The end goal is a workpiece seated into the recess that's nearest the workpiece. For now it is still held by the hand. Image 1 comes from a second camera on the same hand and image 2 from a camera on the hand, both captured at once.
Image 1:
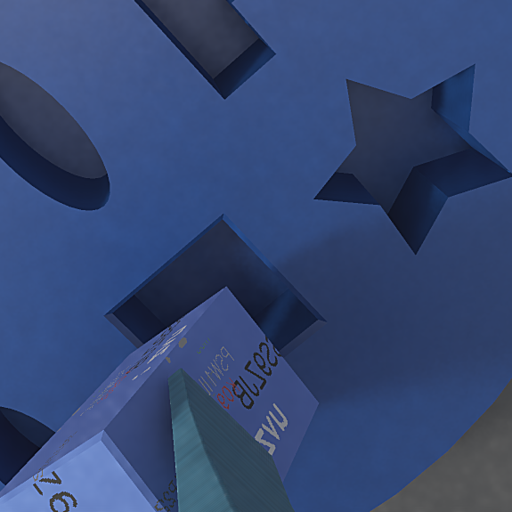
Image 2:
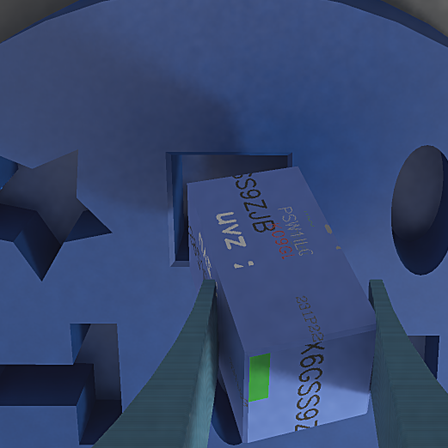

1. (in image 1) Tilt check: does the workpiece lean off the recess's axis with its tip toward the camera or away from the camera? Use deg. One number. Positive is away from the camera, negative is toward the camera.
6
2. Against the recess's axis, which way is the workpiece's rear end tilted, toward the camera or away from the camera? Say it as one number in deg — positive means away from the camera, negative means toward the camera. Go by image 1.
-6
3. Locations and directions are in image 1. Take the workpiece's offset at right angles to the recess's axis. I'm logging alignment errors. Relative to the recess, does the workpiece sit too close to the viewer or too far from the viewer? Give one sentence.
It sits too far from the viewer.
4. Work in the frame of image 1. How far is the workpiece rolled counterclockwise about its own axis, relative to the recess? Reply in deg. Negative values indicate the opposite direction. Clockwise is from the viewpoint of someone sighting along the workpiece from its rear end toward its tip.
0
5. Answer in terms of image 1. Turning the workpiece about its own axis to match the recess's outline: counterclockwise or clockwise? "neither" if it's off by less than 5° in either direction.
neither
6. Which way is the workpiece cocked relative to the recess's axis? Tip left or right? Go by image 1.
Right
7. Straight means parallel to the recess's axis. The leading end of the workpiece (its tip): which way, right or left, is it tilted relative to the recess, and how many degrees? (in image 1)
Right, 24°
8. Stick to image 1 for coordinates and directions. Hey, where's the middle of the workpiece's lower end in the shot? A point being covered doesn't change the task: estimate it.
(221, 375)
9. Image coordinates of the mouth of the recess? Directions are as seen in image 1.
(216, 319)
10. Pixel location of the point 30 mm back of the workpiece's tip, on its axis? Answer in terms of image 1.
(147, 482)
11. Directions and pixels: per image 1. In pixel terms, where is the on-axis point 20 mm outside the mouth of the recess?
(230, 379)
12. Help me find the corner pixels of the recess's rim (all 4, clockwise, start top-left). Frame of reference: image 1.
(112, 315), (223, 221), (319, 322), (209, 410)
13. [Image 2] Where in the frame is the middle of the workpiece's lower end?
(241, 216)
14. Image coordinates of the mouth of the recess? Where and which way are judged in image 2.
(229, 210)
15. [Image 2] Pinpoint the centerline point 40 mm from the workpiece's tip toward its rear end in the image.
(302, 366)
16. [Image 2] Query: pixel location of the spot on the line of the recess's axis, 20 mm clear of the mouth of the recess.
(222, 250)
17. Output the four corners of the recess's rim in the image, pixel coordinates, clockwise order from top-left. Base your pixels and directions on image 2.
(170, 156), (287, 156), (287, 263), (174, 262)
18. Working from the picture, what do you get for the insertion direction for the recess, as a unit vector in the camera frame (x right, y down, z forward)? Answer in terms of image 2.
[0.00, -0.28, 0.96]
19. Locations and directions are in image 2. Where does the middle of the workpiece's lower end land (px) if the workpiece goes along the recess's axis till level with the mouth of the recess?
(244, 196)
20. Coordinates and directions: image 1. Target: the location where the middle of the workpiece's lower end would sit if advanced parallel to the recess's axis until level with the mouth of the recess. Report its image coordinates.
(214, 343)
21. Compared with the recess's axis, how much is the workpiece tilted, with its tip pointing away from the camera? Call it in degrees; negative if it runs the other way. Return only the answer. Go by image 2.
-15
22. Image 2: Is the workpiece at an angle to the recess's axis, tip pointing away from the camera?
No
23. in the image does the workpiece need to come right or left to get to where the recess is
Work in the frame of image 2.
left
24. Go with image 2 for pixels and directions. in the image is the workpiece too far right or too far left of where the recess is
too far right
